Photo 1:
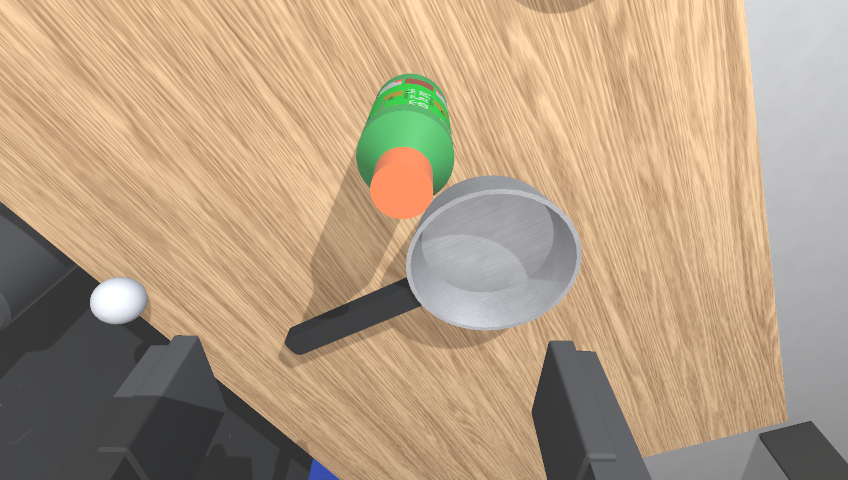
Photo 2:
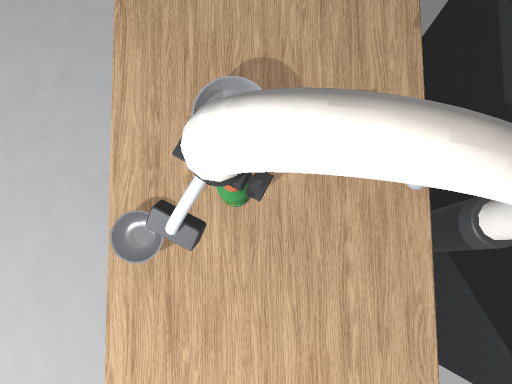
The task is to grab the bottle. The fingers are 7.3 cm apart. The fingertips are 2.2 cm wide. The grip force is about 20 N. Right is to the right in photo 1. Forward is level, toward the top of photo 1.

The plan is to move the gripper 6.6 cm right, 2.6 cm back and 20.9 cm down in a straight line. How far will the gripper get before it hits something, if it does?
About 11.0 cm
